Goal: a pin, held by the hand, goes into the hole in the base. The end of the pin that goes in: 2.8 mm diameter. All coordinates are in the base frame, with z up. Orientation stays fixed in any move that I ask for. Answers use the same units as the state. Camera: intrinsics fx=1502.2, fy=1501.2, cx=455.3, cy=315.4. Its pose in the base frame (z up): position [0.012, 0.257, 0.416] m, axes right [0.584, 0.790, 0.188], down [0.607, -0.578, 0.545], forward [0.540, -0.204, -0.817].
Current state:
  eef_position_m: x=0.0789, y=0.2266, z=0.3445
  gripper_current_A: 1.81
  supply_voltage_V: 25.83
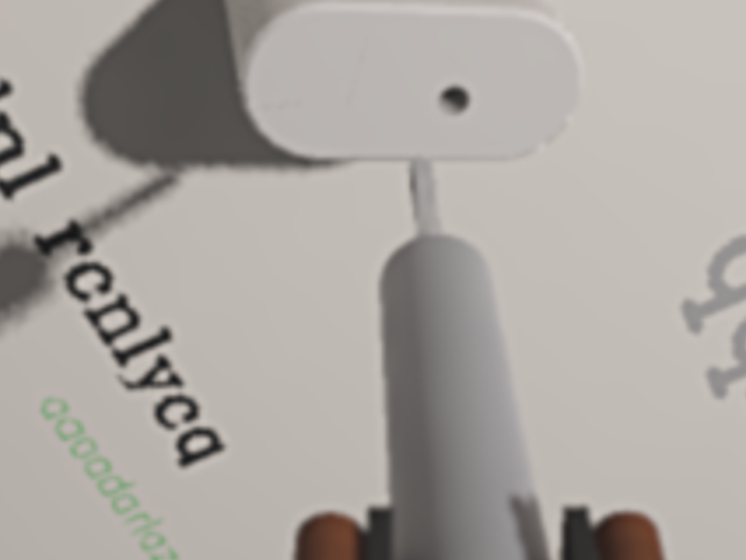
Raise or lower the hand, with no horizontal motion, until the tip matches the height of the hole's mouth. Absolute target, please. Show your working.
Now at x=0.0789, y=0.2266, z=0.3445
Move by x=0.0000, y=0.0000, z=-0.0107
x: 0.0789 + 0.0000 = 0.0789
y: 0.2266 + 0.0000 = 0.2266
z: 0.3445 - 0.0107 = 0.3338
Answer: x=0.0789, y=0.2266, z=0.3338

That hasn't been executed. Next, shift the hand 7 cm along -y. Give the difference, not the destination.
x=0.0000, y=-0.0700, z=0.0000

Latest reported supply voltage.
25.83 V
